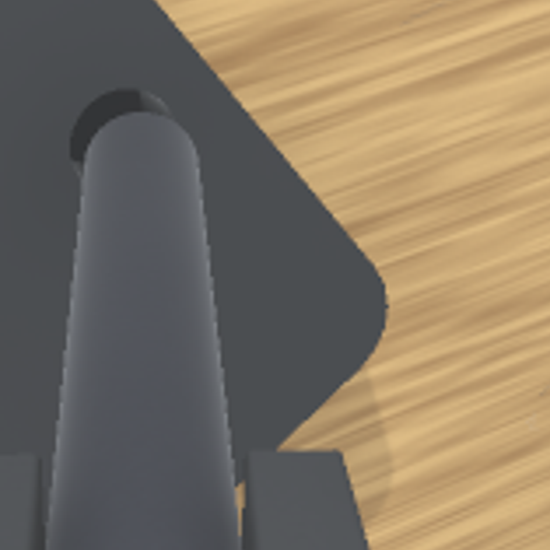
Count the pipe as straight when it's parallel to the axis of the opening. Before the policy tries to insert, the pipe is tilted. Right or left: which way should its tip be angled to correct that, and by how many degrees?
Left, 18.2 degrees

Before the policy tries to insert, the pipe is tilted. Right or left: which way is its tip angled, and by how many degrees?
Right, 18.2 degrees

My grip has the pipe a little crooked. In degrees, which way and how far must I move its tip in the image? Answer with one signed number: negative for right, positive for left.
18.2°

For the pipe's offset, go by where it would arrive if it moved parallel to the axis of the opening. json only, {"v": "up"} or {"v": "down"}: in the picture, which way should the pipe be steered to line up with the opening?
{"v": "up"}

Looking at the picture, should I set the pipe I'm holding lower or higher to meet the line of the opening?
higher

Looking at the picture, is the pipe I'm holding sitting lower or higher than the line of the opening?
lower
